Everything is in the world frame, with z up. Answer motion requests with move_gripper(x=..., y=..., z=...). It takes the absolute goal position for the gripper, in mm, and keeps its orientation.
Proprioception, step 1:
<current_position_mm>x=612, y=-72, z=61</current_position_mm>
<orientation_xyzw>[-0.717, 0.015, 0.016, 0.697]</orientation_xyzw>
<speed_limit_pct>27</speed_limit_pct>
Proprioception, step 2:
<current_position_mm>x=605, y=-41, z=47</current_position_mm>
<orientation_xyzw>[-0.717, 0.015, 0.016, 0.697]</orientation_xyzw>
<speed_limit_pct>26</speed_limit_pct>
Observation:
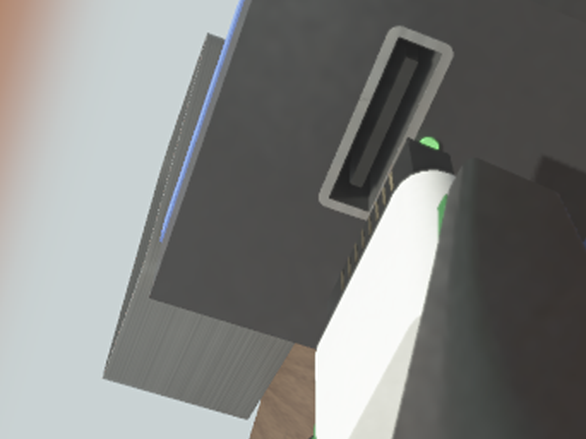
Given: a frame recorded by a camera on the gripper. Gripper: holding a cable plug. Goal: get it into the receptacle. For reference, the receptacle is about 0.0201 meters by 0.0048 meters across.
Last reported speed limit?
26%
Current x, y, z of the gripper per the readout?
x=605, y=-41, z=47
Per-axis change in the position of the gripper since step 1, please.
x=-7, y=31, z=-14
